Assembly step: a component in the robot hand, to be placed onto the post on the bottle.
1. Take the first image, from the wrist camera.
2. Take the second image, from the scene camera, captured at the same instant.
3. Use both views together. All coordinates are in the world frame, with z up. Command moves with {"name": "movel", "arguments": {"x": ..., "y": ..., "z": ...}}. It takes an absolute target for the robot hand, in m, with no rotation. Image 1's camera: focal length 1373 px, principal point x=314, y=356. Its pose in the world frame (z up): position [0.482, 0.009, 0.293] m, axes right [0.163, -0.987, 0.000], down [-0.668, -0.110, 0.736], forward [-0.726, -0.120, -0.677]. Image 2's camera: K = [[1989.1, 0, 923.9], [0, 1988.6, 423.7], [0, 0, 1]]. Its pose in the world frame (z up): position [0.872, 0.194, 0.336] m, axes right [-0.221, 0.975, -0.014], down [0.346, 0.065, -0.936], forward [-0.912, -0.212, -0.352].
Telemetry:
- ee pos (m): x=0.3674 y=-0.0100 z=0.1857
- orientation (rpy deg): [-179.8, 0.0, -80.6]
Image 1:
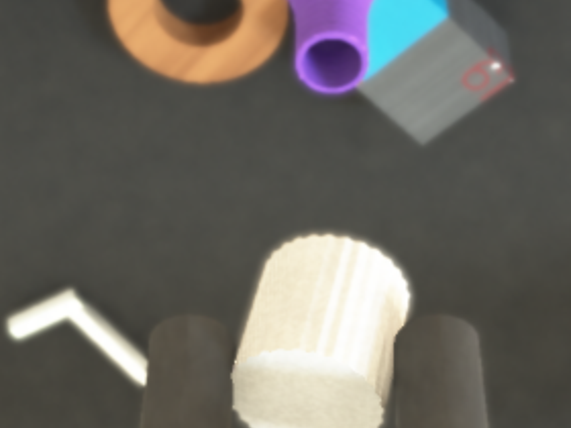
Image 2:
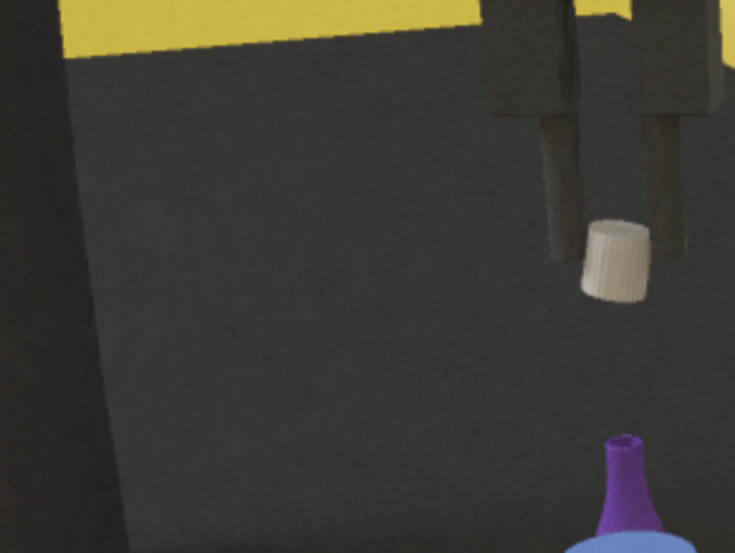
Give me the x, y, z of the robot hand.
x=0.3674 y=-0.0100 z=0.1857

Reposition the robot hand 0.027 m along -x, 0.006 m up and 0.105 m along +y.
{"name": "movel", "arguments": {"x": 0.3404, "y": 0.0950, "z": 0.1917}}

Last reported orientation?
[-179.8, 0.0, -80.6]
